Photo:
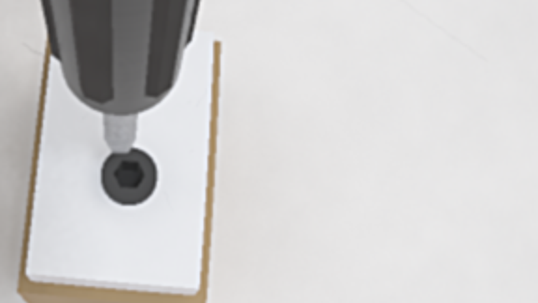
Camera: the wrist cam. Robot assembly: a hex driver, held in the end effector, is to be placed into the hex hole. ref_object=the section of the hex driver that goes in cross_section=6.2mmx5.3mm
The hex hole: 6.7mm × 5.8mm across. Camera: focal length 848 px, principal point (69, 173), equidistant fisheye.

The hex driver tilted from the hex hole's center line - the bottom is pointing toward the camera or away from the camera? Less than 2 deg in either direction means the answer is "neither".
neither

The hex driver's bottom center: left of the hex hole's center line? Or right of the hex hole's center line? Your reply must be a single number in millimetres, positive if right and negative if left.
-2.1

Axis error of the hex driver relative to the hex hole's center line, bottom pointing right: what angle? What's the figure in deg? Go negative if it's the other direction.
0

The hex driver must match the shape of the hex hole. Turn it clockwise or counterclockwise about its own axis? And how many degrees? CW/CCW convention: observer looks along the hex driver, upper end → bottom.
clockwise, 4 deg

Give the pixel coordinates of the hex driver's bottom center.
(120, 139)

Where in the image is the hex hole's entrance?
(129, 174)

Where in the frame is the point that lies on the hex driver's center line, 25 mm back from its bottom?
(120, 96)

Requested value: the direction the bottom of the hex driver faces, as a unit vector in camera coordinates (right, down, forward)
[0.05, 0.24, 0.97]

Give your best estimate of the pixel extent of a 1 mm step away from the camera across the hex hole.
4.5

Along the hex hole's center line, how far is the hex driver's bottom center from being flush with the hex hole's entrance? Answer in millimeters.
20.2 mm

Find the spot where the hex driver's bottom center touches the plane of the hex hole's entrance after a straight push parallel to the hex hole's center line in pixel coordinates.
(119, 168)
